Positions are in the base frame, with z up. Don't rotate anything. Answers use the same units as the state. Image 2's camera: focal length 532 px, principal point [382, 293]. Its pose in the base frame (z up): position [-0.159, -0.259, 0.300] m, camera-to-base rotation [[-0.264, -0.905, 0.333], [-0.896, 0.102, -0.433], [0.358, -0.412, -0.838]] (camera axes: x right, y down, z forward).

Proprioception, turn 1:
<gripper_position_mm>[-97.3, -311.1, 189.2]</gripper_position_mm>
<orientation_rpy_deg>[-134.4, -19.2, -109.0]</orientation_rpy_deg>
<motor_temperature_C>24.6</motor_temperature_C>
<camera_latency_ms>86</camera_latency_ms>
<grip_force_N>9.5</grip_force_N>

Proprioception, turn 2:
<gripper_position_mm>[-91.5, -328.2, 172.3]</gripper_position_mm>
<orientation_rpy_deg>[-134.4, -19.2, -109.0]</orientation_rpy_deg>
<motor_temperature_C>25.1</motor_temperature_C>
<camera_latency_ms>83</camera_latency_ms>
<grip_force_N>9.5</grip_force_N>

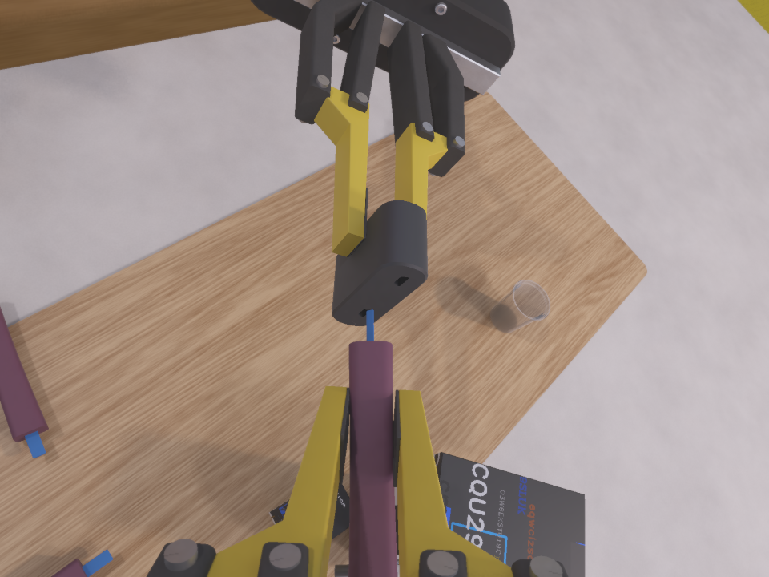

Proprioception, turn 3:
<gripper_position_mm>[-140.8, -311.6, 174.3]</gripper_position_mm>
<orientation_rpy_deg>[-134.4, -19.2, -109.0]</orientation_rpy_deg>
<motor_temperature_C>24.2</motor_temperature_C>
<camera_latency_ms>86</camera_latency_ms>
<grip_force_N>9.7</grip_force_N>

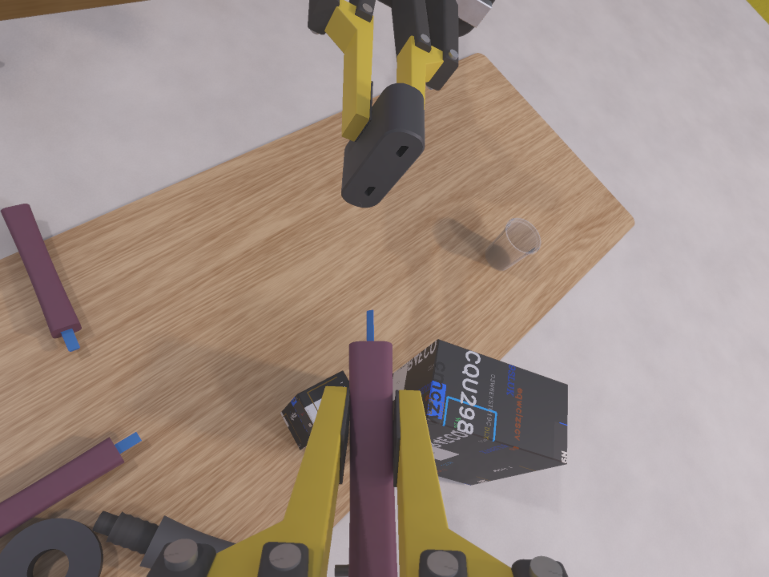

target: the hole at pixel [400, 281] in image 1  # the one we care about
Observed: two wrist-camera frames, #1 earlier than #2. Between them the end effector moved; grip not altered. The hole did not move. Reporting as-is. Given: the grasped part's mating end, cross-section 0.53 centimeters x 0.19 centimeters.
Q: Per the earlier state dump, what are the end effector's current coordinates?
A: [-140.8, -311.6, 174.3]
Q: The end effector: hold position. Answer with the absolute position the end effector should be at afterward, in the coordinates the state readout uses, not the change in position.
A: [-140.8, -311.6, 174.3]
